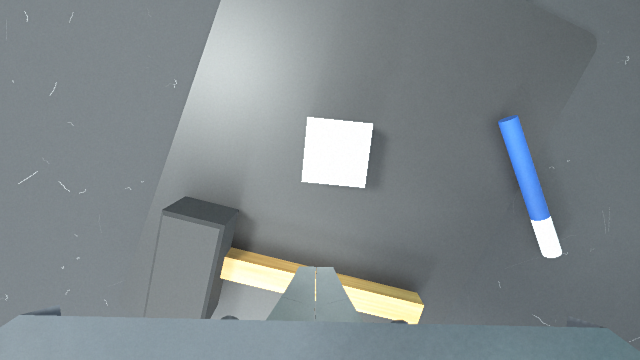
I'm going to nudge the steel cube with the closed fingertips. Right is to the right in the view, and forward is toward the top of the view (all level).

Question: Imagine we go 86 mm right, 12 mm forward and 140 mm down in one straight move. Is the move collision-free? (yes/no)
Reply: yes
